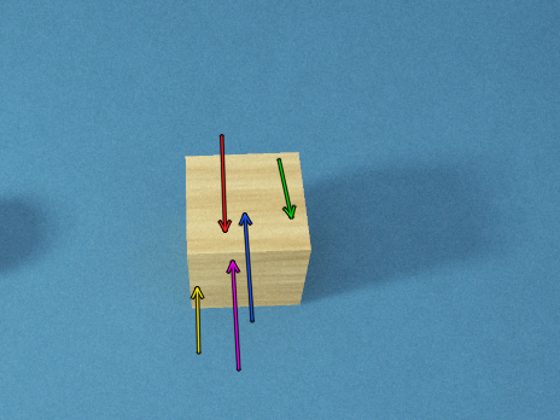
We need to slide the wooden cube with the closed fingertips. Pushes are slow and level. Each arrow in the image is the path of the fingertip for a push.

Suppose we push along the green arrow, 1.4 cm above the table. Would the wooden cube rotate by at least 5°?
Yes
